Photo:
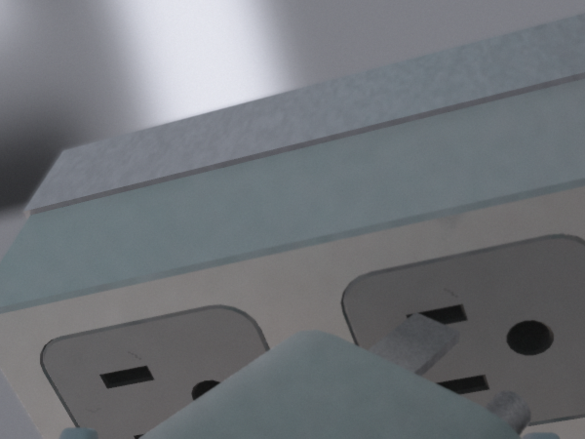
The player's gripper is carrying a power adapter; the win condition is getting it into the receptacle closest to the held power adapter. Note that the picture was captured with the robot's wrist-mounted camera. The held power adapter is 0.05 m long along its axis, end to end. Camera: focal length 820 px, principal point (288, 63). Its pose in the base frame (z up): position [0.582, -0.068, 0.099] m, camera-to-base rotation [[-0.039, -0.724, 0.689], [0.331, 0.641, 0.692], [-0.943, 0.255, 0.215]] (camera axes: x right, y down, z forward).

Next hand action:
Tilt the power adapter's tail end 30 deg right and 19 deg away from the camera, pivoting on its leading end. Twist it 18 deg counterclockwise, as seen from its tail end. Move the power adapter 2.9 mm right and 1.7 mm away from the camera. Then slide it straight in.
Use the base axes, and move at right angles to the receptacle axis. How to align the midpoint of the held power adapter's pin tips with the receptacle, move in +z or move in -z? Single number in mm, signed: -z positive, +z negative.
2.7
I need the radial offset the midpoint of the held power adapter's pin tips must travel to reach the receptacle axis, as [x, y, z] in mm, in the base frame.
[-0.8, 1.9, -2.7]
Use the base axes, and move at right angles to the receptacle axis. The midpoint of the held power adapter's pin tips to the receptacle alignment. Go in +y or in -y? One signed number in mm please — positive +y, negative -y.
1.9
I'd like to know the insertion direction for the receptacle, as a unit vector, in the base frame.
[0.92, 0.39, 0.00]
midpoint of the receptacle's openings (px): (486, 346)
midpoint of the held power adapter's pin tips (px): (469, 386)
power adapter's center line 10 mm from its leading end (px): (430, 426)
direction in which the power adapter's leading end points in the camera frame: [0.62, -0.16, 0.77]
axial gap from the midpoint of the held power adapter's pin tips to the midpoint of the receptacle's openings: 8.3 mm
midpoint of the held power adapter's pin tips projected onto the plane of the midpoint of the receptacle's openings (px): (462, 338)
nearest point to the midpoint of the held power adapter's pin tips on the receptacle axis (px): (494, 394)
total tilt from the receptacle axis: 35 deg
